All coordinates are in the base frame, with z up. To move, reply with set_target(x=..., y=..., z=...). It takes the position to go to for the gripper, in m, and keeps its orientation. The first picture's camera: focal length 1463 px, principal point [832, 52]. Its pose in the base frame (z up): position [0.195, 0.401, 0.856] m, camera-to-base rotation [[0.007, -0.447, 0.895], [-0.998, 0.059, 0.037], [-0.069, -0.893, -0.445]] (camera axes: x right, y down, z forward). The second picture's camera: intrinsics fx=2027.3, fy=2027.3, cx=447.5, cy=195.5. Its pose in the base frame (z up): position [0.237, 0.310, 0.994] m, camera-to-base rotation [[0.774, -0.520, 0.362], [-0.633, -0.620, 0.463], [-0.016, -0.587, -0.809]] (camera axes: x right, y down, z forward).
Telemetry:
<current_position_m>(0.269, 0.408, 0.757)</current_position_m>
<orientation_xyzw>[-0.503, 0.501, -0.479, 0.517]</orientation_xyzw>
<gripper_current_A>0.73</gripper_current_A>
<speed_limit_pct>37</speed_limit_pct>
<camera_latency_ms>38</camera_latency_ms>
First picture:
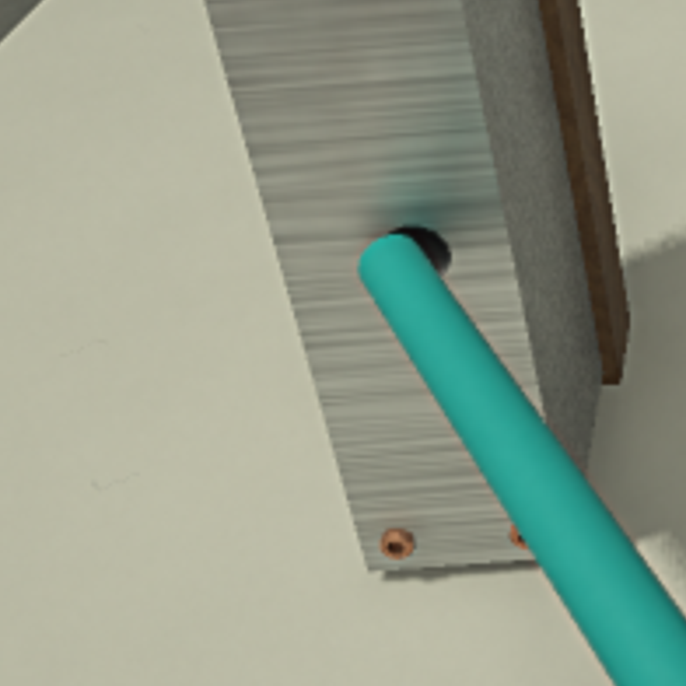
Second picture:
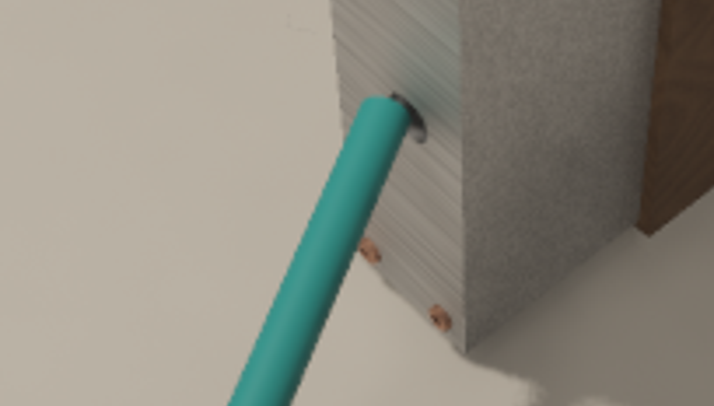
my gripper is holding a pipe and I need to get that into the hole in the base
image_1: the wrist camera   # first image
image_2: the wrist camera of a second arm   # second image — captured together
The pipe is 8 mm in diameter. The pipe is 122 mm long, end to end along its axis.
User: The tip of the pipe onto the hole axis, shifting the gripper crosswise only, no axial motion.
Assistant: set_target(x=0.269, y=0.405, z=0.757)
